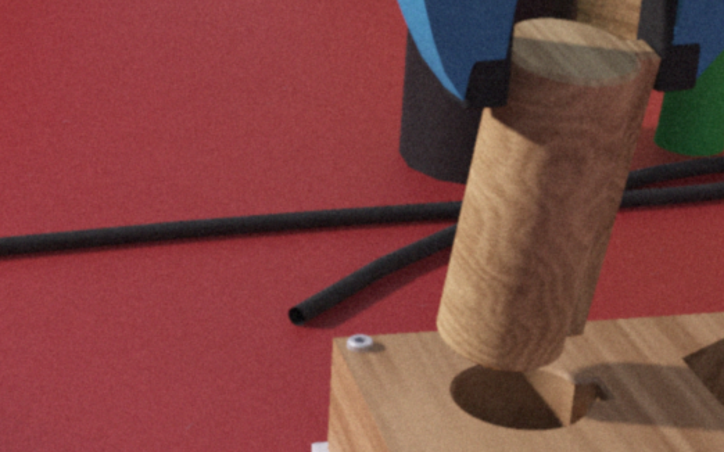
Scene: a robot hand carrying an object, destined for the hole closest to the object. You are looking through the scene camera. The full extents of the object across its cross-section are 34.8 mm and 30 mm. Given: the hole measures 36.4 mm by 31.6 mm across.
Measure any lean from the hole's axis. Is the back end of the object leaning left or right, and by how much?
Right, 7°
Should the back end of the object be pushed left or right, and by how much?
Left, 7°
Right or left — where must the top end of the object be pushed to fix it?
It must be pushed to the left.
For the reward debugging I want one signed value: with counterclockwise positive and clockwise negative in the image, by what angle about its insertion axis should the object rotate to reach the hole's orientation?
-8°
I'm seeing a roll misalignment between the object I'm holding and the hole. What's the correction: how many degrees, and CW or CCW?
8° CW
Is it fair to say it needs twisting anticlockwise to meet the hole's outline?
No
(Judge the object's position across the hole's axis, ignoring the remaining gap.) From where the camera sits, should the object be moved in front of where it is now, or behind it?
in front
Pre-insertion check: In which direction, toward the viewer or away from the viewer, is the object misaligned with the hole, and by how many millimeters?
Away from the viewer, 3.4 mm
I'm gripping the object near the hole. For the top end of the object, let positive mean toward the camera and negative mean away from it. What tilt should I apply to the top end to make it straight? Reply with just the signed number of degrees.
-7
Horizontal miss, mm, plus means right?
-6.4 mm
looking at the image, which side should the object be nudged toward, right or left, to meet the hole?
right
